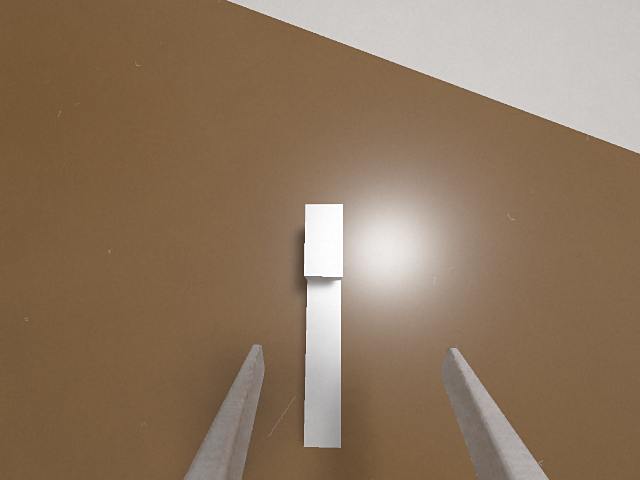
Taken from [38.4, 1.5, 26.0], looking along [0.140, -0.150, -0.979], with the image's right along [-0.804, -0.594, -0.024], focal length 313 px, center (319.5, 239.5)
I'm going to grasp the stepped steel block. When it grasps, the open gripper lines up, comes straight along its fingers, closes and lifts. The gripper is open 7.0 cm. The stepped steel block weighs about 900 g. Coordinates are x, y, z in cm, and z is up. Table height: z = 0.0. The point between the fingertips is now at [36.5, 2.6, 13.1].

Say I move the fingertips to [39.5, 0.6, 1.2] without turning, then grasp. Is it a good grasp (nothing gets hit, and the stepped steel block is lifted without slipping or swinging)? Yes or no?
Yes

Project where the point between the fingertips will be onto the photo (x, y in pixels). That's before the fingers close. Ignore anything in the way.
[323, 287]

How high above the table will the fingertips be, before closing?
1.2 cm

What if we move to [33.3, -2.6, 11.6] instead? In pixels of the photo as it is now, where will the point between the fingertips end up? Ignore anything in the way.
[474, 299]

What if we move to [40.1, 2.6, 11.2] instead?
[285, 302]

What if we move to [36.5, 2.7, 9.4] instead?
[345, 348]

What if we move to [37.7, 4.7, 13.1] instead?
[295, 384]
